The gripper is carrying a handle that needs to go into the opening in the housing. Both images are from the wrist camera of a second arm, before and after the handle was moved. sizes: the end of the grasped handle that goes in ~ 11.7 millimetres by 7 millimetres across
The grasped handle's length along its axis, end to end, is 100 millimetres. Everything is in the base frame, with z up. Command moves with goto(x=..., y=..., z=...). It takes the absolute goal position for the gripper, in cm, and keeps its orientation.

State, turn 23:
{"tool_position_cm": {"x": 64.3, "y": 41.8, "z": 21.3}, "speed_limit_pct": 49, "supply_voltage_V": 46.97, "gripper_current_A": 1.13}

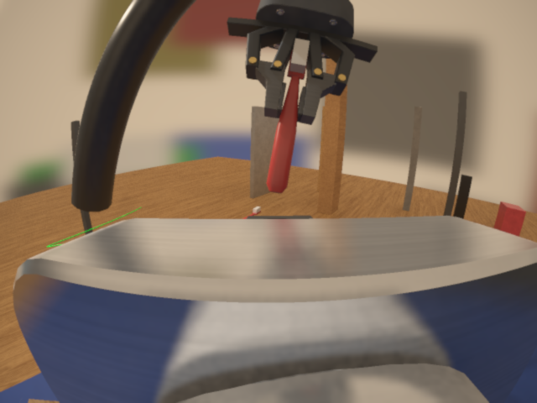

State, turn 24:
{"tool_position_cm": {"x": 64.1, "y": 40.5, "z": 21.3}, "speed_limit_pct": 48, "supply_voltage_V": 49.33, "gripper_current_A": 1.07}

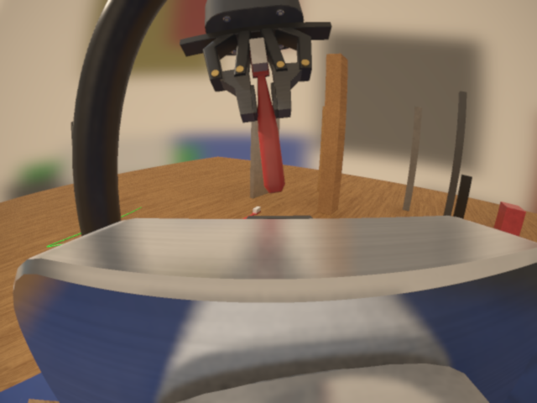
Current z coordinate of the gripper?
21.3

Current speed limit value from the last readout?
48%
